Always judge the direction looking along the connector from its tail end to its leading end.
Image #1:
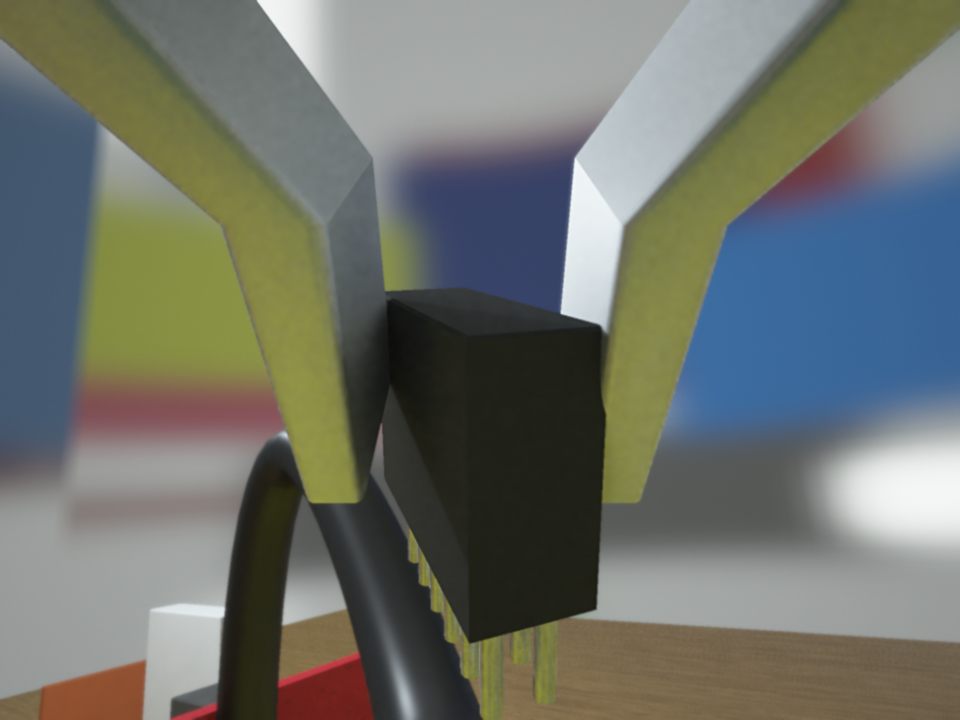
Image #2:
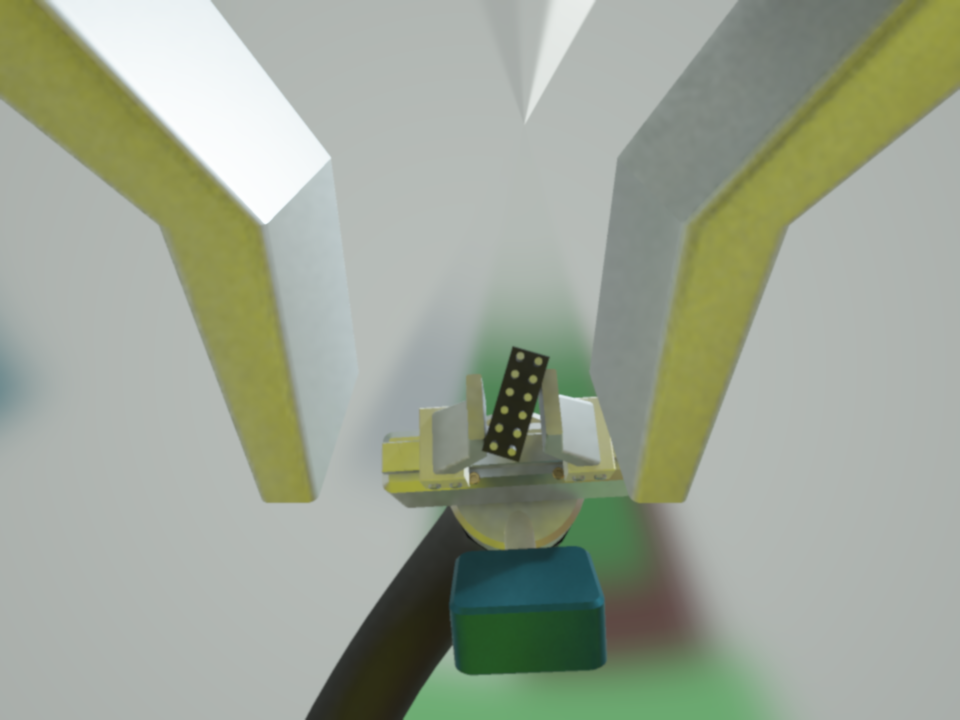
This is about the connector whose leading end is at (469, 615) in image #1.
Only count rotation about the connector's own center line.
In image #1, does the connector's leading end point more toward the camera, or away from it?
away
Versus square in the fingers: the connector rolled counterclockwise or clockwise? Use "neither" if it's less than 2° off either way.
counterclockwise
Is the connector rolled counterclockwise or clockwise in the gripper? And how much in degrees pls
counterclockwise, 20°
